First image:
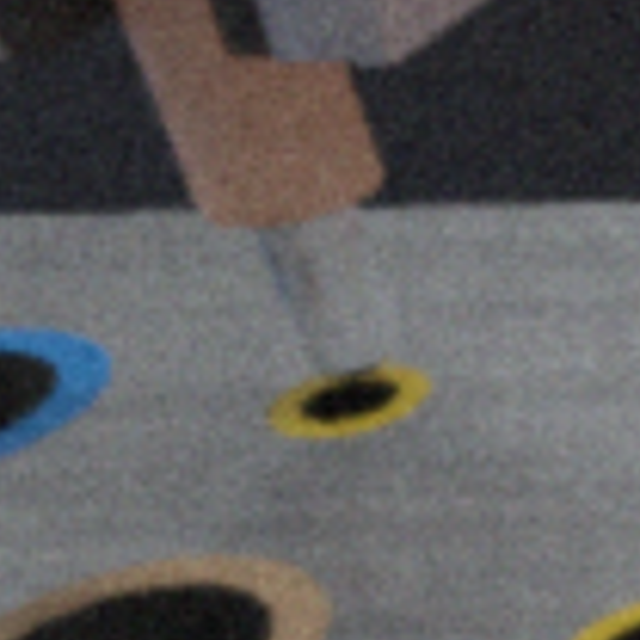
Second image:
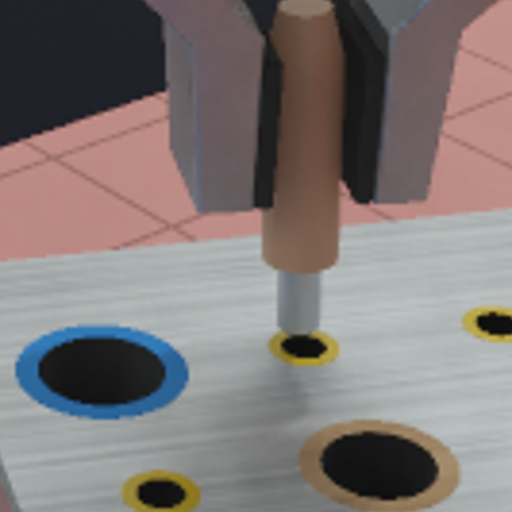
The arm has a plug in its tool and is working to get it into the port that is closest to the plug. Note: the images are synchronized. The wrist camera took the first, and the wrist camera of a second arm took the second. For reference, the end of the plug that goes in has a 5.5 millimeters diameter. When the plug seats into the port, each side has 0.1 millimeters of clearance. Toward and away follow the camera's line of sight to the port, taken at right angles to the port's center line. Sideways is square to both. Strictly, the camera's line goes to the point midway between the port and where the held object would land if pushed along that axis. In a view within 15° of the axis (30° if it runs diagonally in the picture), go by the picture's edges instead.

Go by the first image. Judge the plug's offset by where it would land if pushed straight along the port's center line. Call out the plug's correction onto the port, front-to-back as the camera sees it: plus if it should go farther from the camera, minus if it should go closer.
-1.9 mm
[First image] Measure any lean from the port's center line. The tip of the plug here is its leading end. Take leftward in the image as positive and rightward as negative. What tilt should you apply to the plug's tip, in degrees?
2°
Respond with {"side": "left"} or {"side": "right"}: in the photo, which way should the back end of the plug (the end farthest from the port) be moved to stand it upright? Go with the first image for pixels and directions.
{"side": "right"}
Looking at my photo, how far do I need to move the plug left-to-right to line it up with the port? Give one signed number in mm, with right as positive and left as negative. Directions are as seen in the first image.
-1.1 mm
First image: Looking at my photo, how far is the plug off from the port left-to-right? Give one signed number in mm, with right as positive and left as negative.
+1.1 mm
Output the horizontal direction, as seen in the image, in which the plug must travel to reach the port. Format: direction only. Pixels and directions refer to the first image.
left
